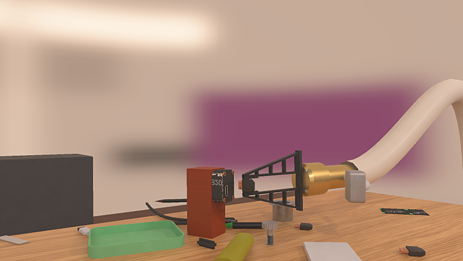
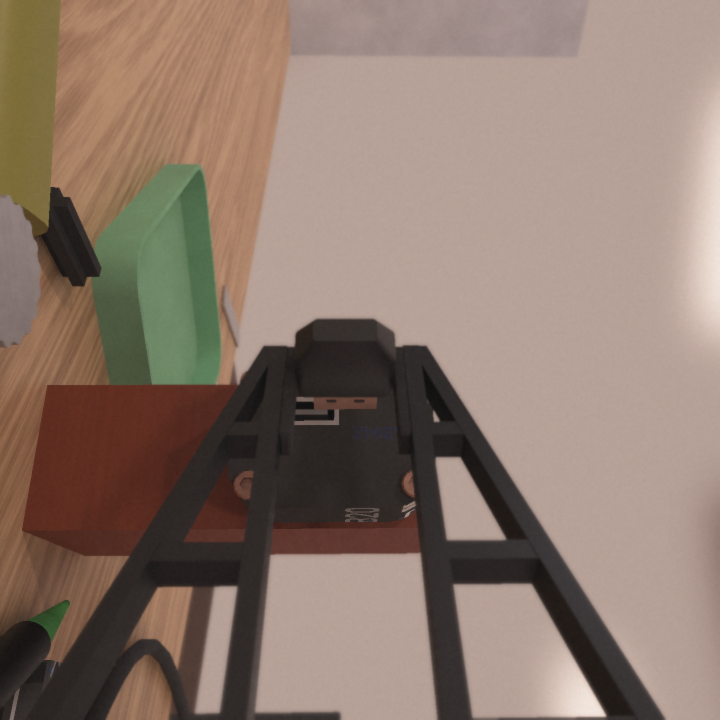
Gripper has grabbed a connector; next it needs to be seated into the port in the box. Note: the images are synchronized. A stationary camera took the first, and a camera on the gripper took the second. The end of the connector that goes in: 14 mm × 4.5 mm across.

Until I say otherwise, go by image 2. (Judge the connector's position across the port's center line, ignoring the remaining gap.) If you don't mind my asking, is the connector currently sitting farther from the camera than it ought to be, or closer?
closer
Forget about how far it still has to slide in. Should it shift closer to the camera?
No
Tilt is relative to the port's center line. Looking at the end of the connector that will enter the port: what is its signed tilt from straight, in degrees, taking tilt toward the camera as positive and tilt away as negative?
8°
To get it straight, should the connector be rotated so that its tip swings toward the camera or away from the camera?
Away from the camera
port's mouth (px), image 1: (226, 190)
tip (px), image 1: (238, 184)
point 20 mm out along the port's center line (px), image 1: (237, 191)
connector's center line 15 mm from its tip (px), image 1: (246, 185)
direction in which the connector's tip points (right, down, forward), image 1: [-0.78, 0.02, 0.63]
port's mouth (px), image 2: (305, 411)
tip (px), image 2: (345, 400)
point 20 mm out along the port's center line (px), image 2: (300, 382)
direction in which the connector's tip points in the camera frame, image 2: [-0.02, 0.52, 0.85]
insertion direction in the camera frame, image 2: [-0.02, 0.39, 0.92]
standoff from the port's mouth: 20.7 mm
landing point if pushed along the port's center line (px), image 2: (345, 428)
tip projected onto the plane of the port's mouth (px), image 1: (227, 184)
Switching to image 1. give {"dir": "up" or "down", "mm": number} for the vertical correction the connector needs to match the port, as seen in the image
{"dir": "down", "mm": 10.9}
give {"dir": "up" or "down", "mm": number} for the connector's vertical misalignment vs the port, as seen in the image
{"dir": "up", "mm": 10.9}
